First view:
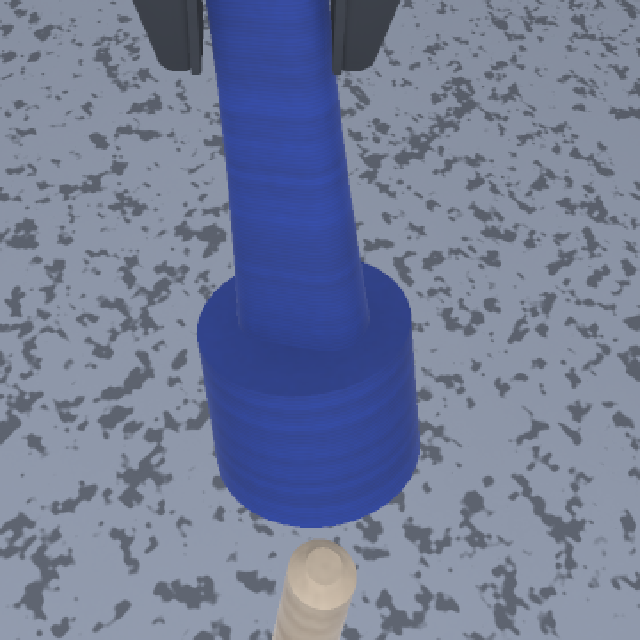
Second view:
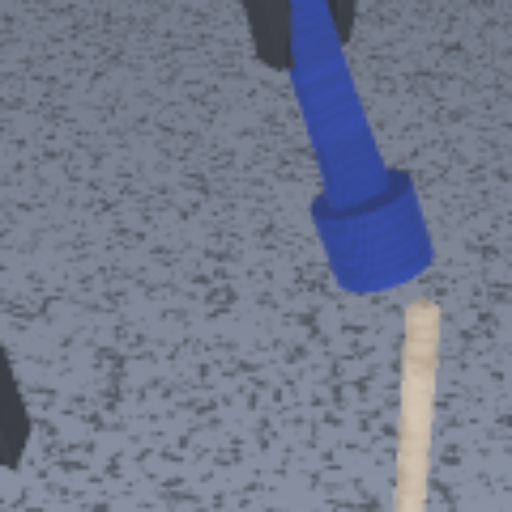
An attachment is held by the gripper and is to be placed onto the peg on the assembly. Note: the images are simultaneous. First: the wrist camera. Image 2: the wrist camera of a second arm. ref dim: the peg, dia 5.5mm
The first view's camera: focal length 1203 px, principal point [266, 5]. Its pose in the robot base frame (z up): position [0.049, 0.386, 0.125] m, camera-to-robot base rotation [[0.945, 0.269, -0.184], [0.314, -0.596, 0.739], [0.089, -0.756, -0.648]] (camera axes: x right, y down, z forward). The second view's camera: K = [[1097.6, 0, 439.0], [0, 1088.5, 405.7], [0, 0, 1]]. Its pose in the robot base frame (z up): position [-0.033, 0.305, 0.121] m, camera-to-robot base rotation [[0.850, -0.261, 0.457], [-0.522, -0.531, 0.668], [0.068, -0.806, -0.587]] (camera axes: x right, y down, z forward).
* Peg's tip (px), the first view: [324, 566]
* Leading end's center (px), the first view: [318, 447]
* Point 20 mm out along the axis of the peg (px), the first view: [360, 429]
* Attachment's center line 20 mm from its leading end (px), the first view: [294, 242]
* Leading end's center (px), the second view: [385, 267]
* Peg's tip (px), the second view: [424, 303]
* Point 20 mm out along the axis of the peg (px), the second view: [432, 186]
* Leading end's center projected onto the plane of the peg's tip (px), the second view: [384, 286]
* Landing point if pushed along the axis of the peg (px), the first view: [313, 470]
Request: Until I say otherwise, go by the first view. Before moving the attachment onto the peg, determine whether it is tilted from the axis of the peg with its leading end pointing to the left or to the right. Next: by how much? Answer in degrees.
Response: 15 deg right
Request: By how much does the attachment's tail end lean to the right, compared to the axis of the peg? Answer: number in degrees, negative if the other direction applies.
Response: -15
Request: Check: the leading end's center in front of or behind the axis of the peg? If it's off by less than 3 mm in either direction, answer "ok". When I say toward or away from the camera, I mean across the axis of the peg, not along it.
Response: Behind
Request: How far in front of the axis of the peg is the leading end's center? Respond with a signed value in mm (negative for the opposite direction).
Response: -7.4
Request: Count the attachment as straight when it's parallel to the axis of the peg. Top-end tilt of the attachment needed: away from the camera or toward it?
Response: The top end needs tilting 13° toward the camera.
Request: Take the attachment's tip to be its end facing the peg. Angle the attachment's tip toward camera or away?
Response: away
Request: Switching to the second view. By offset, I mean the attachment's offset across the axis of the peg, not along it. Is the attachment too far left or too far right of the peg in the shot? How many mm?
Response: Left, 6.4 mm
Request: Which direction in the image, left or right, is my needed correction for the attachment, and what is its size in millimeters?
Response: Right, 6.4 mm
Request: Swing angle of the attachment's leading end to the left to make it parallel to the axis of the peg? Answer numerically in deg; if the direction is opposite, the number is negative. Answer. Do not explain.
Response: 19
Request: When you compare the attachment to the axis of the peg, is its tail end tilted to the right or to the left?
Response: Left
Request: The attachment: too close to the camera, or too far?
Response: Too far
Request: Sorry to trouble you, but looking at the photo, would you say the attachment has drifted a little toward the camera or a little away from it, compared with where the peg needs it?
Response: away
